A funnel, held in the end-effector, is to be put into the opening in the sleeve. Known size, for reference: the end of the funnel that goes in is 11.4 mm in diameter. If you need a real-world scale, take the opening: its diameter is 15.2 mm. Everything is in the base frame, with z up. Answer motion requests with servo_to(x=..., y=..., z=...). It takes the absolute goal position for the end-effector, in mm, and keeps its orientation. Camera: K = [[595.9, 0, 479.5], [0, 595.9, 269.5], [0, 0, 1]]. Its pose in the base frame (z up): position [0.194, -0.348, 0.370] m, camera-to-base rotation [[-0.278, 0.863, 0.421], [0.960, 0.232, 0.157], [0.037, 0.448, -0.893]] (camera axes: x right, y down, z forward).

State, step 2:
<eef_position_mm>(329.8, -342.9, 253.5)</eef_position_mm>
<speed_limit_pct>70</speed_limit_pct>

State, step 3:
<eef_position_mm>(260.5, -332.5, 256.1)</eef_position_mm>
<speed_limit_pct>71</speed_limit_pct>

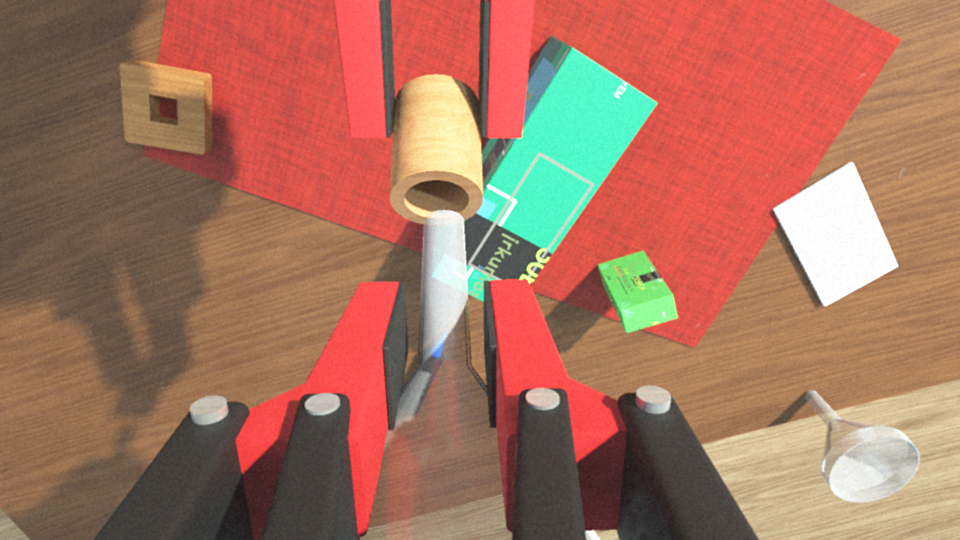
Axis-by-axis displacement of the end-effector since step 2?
(-69.3, 10.4, 2.6)
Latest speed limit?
71%
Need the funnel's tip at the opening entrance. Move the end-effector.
servo_to(x=257.8, y=-335.0, z=251.7)
